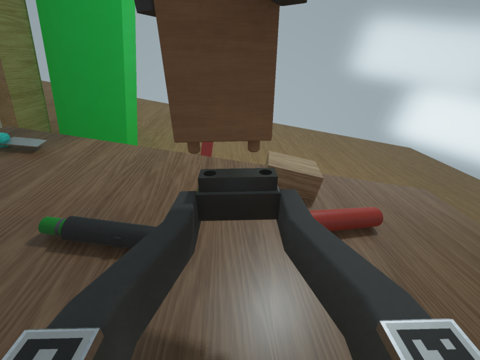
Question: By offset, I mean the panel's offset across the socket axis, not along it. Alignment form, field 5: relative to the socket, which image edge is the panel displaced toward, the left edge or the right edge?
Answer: Left edge
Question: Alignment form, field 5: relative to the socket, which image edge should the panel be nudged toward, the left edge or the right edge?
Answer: Right edge
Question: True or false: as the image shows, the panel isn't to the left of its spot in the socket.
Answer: False
